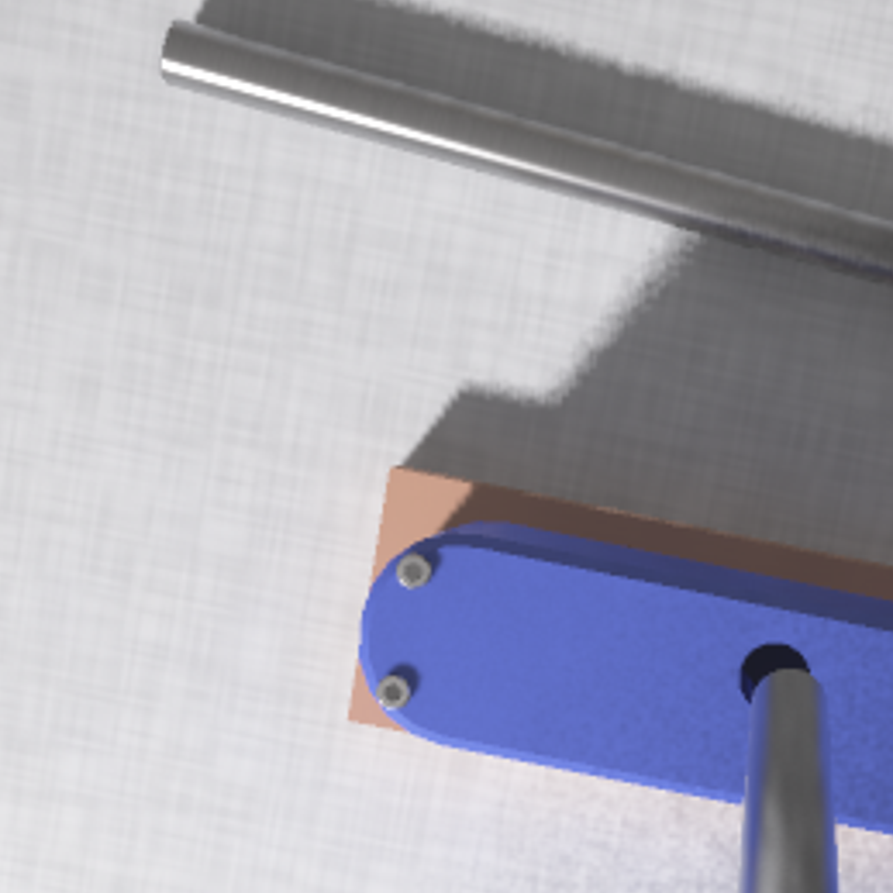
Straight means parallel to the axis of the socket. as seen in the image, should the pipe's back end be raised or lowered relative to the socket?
it should be raised.
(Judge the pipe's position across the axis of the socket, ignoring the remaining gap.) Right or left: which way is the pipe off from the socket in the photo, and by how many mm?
Right, 1.7 mm
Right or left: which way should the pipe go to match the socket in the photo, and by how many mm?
Left, 1.7 mm
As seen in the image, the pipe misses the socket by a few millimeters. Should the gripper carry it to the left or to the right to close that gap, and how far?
To the left, 1.7 mm
